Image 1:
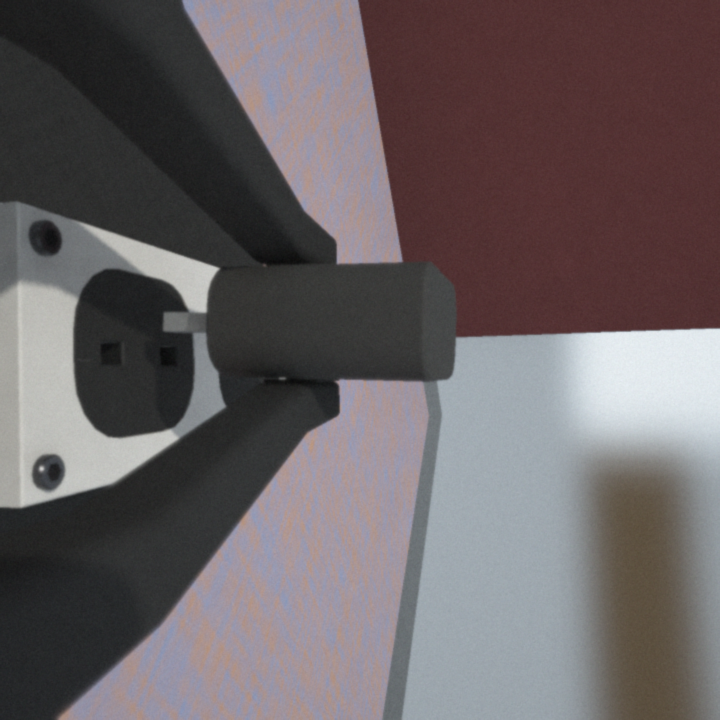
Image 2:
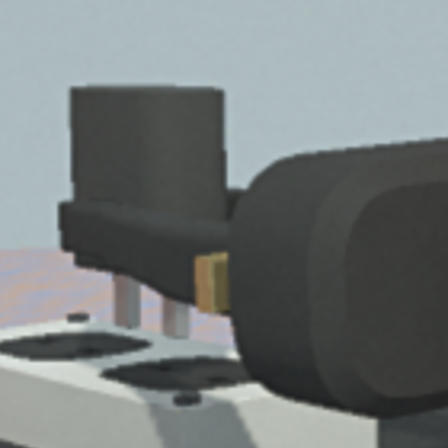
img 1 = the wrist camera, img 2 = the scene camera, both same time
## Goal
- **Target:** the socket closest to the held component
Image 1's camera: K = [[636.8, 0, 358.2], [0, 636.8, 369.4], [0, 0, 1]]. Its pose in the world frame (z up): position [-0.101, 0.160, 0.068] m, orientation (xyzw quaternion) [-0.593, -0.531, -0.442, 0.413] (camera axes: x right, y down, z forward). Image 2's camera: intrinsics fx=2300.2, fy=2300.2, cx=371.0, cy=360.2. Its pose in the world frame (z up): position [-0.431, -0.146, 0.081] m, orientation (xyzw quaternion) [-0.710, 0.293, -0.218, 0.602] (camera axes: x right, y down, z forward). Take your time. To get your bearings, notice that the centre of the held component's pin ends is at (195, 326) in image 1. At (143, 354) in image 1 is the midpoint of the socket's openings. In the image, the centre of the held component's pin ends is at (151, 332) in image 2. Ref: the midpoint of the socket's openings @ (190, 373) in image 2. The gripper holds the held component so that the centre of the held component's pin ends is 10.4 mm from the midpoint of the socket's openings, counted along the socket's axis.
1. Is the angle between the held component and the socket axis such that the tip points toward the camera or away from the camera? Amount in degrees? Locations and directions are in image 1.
0.2° away
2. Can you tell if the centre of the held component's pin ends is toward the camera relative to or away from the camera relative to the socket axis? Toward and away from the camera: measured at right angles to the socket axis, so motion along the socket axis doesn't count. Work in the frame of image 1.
away
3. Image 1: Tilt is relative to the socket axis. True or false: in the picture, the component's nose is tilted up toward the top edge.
True
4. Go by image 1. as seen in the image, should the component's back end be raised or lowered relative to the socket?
it should be raised.
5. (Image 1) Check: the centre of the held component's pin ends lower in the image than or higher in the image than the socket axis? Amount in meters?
0.006 m higher
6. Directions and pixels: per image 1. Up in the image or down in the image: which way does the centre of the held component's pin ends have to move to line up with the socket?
down
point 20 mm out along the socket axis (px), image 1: (221, 352)
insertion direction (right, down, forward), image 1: [-0.96, 0.02, 0.27]
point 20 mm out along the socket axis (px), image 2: (185, 291)
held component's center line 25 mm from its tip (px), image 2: (148, 229)
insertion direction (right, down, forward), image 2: [0.04, 0.98, 0.18]
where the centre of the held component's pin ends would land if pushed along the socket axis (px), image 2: (154, 374)
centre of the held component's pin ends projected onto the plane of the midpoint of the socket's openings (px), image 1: (157, 327)
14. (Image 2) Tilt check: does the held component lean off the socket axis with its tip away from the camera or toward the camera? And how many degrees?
1.2° toward
